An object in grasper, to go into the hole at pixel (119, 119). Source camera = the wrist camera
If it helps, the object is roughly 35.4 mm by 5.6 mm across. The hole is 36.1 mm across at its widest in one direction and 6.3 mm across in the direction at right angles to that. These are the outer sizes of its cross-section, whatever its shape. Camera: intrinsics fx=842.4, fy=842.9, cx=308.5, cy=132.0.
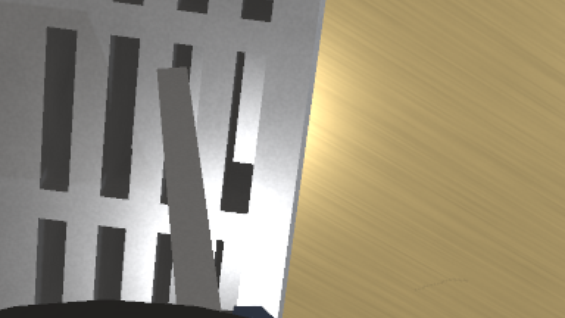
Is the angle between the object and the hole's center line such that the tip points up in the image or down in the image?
up
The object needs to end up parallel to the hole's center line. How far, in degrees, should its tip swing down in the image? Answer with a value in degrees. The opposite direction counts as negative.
18
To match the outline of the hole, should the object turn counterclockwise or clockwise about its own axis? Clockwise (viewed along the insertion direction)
clockwise
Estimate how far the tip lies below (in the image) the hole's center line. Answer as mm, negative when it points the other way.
1.6
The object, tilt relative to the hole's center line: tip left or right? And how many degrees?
left, 11°
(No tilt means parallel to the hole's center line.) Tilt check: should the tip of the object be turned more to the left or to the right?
right
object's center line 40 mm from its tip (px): x=192, y=284
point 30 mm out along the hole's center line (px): x=83, y=164
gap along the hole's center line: 12.5 mm
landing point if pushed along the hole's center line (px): x=186, y=126
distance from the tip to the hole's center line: 14.2 mm
